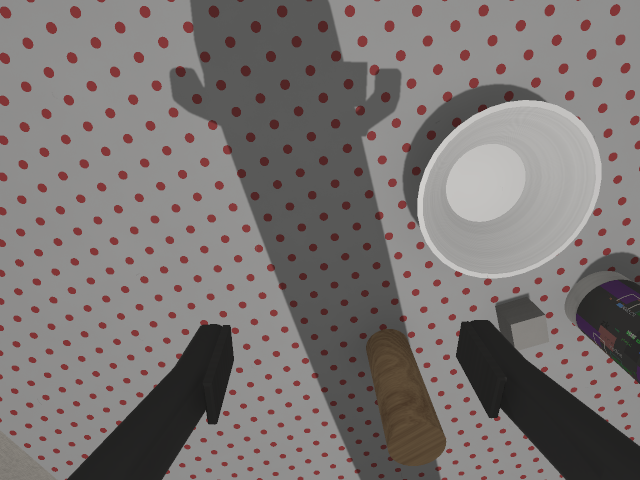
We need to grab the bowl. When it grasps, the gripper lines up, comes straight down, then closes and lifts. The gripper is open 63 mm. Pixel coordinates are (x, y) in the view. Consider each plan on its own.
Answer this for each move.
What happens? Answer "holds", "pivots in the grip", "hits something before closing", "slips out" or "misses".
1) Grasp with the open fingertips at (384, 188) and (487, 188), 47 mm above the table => misses
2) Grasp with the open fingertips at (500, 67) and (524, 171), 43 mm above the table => misses
